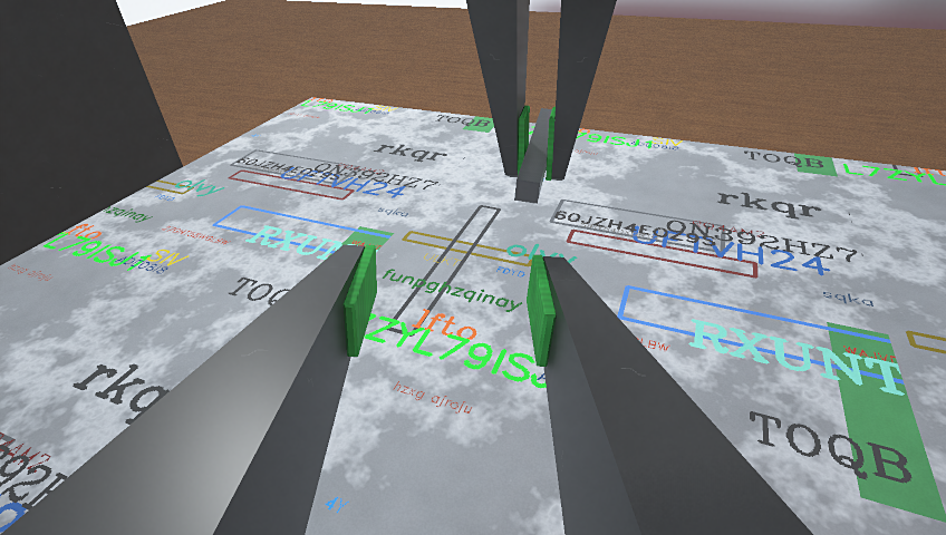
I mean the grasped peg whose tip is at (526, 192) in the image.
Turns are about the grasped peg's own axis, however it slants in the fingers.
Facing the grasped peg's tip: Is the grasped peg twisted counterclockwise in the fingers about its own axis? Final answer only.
No

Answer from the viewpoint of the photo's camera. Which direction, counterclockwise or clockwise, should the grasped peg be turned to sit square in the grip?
Counterclockwise

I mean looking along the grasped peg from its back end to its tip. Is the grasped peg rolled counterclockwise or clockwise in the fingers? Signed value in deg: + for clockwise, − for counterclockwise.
-5
